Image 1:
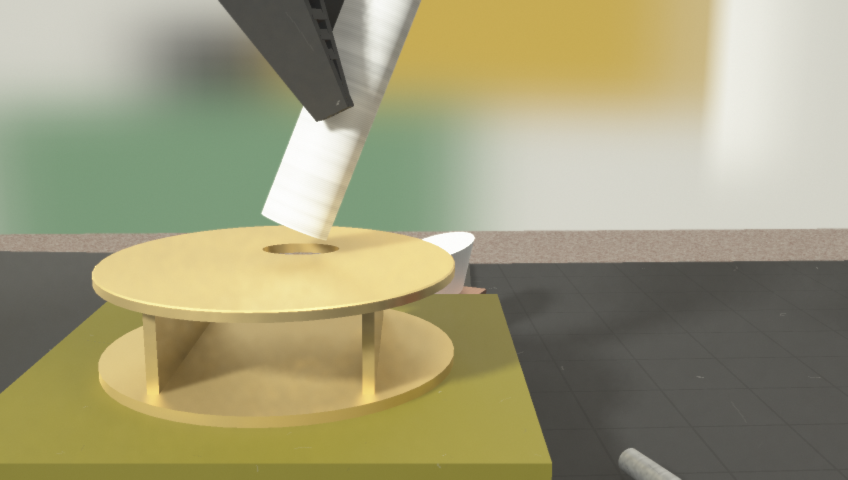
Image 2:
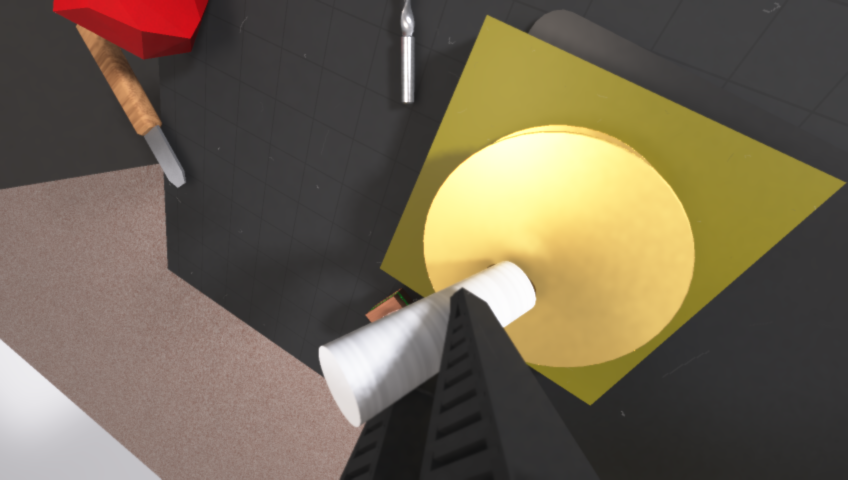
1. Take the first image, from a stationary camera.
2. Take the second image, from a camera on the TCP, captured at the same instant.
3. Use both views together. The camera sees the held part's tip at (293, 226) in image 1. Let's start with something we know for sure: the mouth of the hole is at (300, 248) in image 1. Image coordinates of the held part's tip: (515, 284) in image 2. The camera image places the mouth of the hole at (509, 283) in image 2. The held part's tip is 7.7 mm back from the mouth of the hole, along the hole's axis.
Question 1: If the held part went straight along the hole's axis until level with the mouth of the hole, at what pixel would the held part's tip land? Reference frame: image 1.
(294, 252)

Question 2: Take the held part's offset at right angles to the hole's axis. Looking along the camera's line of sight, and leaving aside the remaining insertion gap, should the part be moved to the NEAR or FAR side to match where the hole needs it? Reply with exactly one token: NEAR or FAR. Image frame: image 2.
FAR

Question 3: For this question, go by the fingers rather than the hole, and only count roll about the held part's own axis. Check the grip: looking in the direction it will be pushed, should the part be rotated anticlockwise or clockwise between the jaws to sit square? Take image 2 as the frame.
It should be rotated anticlockwise between the jaws.

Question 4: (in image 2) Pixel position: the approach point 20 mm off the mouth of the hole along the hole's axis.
(499, 308)

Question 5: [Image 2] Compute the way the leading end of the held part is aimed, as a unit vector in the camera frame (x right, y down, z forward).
[0.72, -0.23, 0.65]

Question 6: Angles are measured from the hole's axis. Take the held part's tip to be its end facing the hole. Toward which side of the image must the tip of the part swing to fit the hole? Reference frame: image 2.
Left

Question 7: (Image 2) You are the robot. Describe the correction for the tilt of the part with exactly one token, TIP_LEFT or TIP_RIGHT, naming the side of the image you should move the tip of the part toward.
TIP_LEFT

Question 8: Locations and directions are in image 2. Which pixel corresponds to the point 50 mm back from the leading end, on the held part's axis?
(422, 338)

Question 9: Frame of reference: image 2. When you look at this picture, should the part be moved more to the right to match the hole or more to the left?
left

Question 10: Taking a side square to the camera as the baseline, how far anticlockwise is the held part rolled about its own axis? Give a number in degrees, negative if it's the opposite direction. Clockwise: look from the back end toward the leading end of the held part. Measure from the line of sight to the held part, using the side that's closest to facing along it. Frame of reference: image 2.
3

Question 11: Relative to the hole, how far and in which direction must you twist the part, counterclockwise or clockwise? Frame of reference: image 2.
Twist it 17° counterclockwise.

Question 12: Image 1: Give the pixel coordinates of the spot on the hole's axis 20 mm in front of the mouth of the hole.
(299, 181)

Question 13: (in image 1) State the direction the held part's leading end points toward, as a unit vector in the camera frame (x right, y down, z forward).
[-0.37, 0.93, 0.07]

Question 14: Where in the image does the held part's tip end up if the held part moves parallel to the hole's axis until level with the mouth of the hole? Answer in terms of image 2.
(518, 276)

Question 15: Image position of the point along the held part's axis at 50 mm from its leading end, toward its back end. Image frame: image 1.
(358, 63)
